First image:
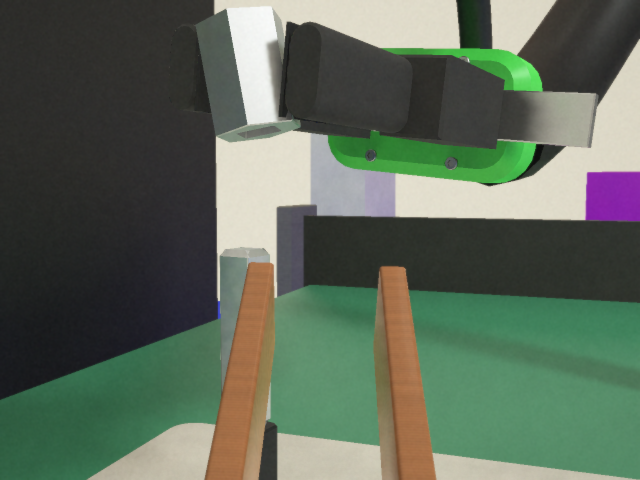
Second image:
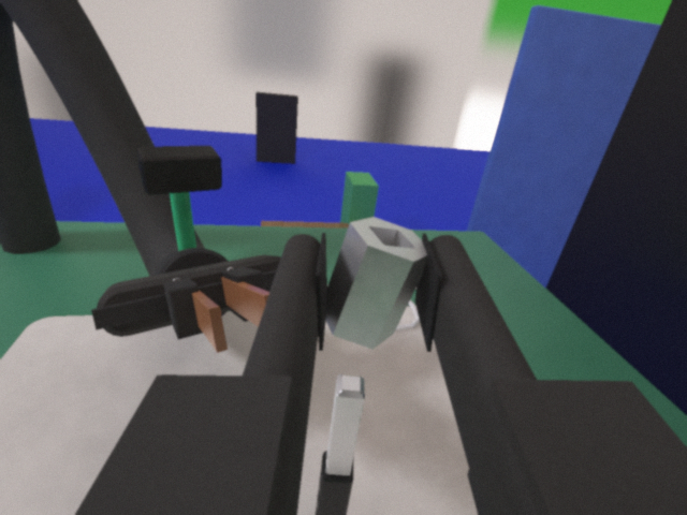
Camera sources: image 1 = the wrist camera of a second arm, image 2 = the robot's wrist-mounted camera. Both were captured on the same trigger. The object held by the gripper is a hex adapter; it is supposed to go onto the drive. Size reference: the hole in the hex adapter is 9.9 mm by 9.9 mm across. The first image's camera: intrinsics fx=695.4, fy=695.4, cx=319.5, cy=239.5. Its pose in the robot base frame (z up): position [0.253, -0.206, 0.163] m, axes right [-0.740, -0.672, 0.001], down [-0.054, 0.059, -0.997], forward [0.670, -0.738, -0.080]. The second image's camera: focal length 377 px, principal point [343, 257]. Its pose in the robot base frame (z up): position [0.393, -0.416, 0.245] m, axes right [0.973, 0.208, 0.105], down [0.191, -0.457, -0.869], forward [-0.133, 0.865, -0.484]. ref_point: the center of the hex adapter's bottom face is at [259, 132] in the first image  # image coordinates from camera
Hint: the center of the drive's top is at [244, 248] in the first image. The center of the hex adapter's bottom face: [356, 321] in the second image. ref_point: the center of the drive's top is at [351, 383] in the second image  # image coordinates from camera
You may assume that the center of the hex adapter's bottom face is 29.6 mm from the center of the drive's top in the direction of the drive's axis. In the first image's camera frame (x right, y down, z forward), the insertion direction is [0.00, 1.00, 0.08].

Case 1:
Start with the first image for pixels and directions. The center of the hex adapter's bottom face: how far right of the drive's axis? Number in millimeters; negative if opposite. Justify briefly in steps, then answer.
Bottom at [259, 132], drive at [244, 248]
Gap along the axis ≈ 29.6 mm
Pushed straight on, it lands at [260, 247]
Its miss has a component of 15.4 px right
Scale that way ≈ 3.91 px/mm
Offset = 15.4 / 3.91 = 3.9 mm
Final answer: +3.9

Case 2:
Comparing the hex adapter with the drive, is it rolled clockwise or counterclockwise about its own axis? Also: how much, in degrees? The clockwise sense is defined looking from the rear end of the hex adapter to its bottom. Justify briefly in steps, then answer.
Across its bottom, its midline runs from [222, 140] to [296, 124]
Matched to the drive, that would run from [229, 141] to [291, 122]
So it's rolled about 23° counterclockwise
Final answer: counterclockwise, 23°

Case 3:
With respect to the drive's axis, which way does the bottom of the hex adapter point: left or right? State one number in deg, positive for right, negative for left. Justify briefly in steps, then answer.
Bottom at [259, 132]
20 mm back along its center line: [245, 55]
If it were straight, that would be at [259, 52]
The difference has a component of 13.6 px left
At about 3.95 px/mm, that's 13.6 / 3.95 = 3.4 mm
Its rear end leans asin(3.4 / 20) = 10° that way, so its bottom points right
Final answer: +10

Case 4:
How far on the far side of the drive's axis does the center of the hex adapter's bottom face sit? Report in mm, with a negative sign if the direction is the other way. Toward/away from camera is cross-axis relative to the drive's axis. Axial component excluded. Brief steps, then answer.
The first image: bottom at [259, 132], drive at [244, 248]
The second image: bottom at [356, 321], drive at [351, 383]
Let g be the gap along the axis, d the offset away from the first image's camera, and s the offset to the right in the first image
s ≈ 3.9 mm
In the first image it looks 29.7 mm out along the axis: 1.0 g + 0.09 d = 29.7
In the second image it looks -1.4 mm across the axis (right is positive): 0.69 d - 0.72 s = -1.4
Solving: g = 29.5 mm, d = 2.0 mm
Final answer: +2.0

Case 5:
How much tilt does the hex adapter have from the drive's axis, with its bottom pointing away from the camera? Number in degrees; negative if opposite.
-6

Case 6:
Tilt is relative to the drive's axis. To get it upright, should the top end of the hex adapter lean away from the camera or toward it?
toward
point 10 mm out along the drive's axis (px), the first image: [244, 209]
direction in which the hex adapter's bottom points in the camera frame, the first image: [0.18, 0.98, -0.01]
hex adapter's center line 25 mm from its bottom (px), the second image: [386, 249]
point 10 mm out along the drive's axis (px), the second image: [354, 361]
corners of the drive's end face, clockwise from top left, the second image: [340, 373], [362, 375], [362, 393], [339, 391]
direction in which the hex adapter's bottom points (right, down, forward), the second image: [-0.30, 0.84, 0.45]
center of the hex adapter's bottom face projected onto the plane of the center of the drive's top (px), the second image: [345, 392]
